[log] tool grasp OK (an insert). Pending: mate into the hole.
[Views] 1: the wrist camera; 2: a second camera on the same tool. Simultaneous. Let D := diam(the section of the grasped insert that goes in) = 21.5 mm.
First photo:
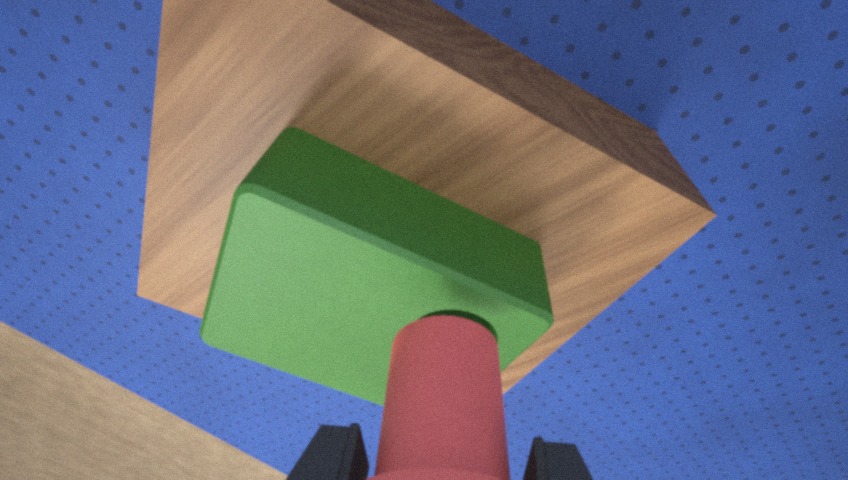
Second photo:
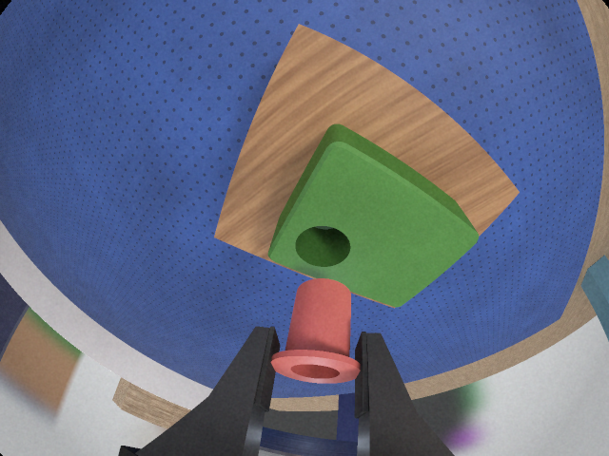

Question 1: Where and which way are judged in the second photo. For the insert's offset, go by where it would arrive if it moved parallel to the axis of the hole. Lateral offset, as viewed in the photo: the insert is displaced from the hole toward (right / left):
Right
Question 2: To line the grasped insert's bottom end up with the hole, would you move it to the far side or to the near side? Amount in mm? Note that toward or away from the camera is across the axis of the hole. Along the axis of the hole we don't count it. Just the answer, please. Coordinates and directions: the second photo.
13 mm to the near side
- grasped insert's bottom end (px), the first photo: (444, 351)
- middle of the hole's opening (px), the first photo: (453, 339)
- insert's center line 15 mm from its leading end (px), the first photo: (443, 421)
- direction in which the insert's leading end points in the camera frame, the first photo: [0.06, -0.63, 0.78]
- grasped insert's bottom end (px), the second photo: (323, 295)
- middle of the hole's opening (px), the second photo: (322, 248)
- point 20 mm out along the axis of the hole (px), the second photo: (320, 288)
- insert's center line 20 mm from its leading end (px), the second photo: (318, 341)
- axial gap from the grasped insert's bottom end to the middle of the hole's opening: 13 mm
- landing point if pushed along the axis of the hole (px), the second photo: (325, 270)
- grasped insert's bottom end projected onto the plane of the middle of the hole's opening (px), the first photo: (448, 302)
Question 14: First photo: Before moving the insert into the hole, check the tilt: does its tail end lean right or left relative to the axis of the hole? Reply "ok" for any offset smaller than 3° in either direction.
ok
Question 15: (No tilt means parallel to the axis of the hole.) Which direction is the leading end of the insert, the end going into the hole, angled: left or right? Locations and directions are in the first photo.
left
